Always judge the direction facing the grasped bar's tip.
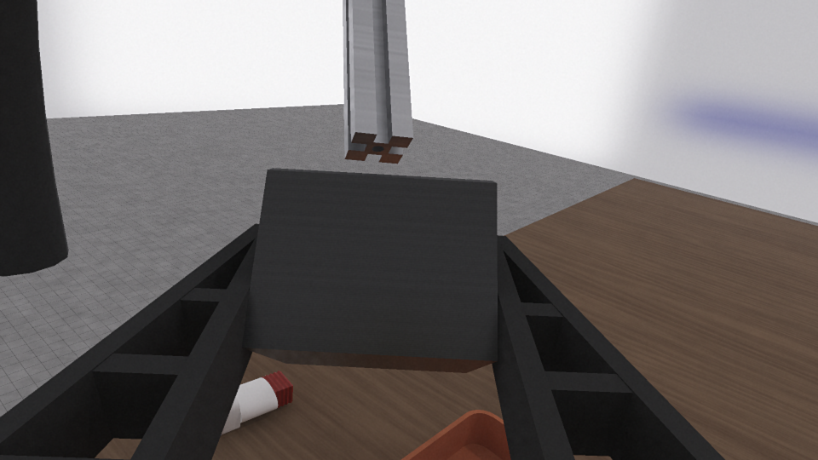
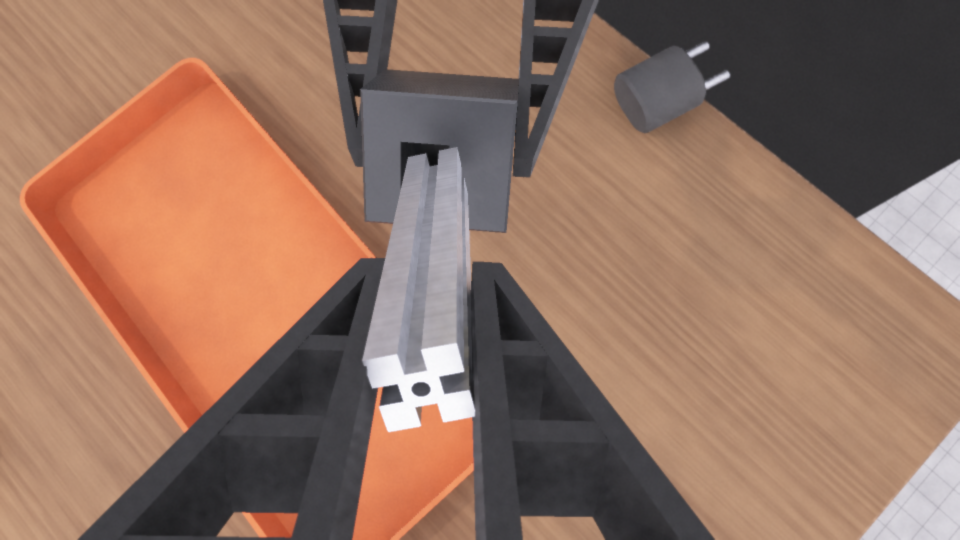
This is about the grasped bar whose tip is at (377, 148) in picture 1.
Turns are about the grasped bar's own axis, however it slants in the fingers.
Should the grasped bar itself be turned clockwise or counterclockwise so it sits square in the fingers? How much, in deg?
Counterclockwise, 15°
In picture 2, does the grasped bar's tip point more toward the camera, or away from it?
Away
